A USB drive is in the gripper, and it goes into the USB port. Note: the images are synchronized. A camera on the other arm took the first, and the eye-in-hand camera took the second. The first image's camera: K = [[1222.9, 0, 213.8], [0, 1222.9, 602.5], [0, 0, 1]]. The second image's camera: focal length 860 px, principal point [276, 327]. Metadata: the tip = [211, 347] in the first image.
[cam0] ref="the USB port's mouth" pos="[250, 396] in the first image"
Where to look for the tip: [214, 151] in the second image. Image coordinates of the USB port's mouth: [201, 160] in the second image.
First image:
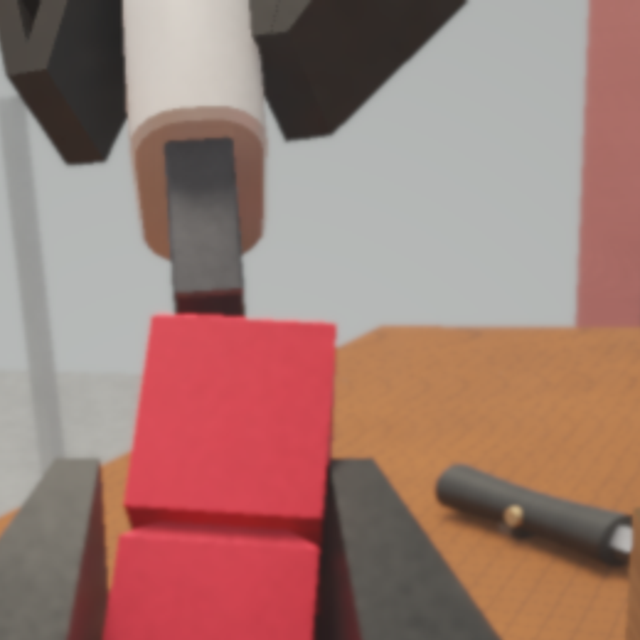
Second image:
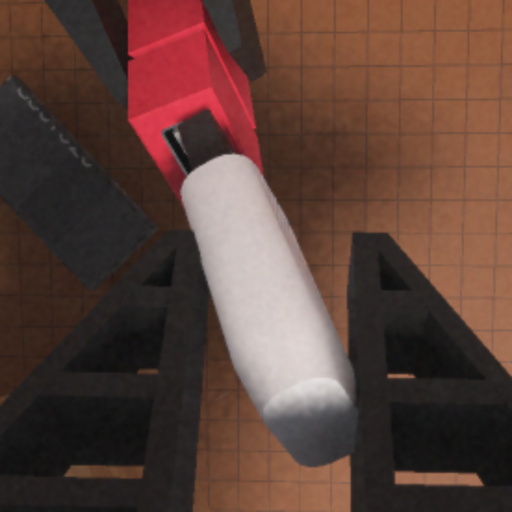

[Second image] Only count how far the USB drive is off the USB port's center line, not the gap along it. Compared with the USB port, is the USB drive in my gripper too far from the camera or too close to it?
It's too close to the camera.

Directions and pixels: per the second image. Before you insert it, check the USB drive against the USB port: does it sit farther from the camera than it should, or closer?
Closer

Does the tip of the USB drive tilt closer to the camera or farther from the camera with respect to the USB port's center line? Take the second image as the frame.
farther

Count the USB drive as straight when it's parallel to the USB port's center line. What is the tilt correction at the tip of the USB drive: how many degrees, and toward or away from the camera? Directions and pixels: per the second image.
4° toward the camera

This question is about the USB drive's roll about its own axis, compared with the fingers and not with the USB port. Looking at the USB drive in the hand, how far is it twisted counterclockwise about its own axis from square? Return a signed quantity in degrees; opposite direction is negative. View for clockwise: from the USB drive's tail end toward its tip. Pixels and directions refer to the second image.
24

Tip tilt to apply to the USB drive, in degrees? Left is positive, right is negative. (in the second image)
-9°

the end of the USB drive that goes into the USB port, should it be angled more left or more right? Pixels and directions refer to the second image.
right

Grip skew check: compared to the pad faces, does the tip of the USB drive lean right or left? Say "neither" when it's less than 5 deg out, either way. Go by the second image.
left

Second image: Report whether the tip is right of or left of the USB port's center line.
right

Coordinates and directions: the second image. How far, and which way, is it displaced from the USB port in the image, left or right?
1.8 mm right
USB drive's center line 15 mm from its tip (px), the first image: [199, 162]
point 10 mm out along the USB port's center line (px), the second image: [205, 213]
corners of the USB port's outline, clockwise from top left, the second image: [162, 131], [198, 117], [236, 187], [203, 199]
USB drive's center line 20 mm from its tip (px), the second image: [252, 252]
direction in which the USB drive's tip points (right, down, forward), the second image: [-0.26, -0.69, 0.68]
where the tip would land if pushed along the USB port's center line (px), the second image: [213, 140]
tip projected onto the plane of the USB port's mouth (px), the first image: [208, 375]

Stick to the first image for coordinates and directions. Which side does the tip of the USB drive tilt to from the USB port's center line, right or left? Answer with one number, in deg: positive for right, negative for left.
10
